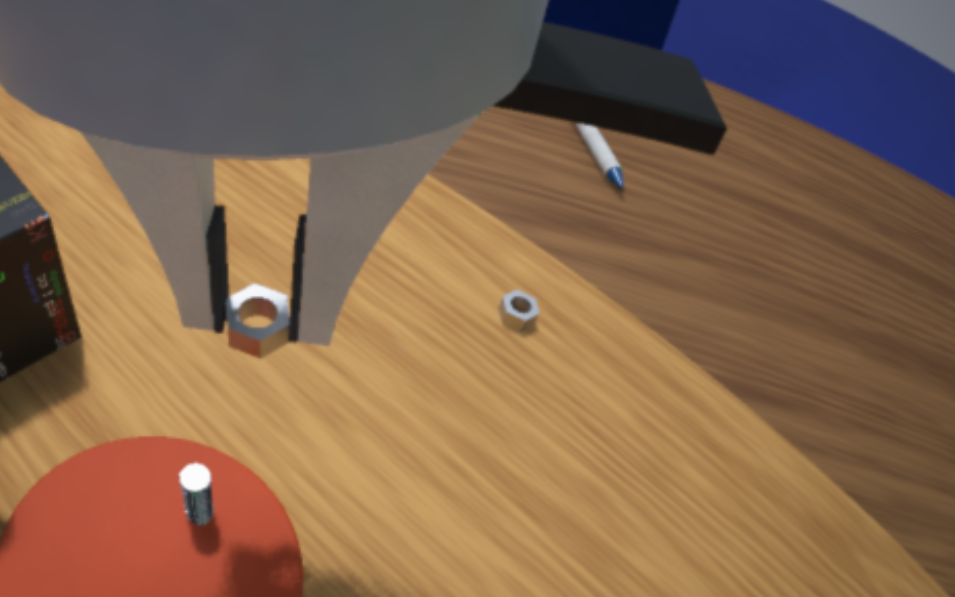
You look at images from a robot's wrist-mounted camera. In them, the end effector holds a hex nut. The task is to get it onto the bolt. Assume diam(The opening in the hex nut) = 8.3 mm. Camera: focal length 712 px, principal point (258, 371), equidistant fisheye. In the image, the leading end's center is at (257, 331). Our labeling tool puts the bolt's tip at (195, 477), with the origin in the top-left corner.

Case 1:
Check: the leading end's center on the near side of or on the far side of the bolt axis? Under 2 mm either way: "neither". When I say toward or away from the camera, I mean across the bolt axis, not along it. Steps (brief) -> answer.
Leading end at (257, 331), bolt at (195, 477)
Gap along the axis ≈ 43.5 mm
Pushed straight on, it lands at (255, 437)
Its miss has a component of 37.1 px to the far side
Scale that way ≈ 3.36 px/mm
Offset = 37.1 / 3.36 = 11.0 mm
Final answer: far side
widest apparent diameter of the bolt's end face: 30 px
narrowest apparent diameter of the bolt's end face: 26 px
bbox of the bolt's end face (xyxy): [180, 463, 210, 490]
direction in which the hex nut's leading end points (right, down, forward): [0.00, 0.55, 0.84]
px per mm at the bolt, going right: 3.9
